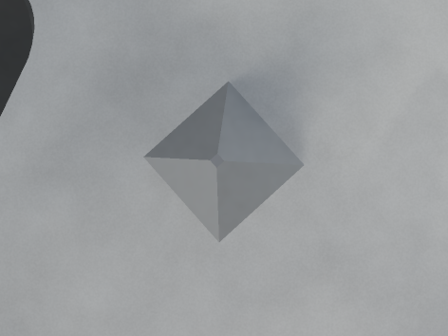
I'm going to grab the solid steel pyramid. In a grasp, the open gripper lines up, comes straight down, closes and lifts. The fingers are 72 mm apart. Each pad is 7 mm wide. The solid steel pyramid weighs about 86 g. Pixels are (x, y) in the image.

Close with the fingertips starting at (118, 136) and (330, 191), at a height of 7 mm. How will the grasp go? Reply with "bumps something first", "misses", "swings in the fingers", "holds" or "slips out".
slips out
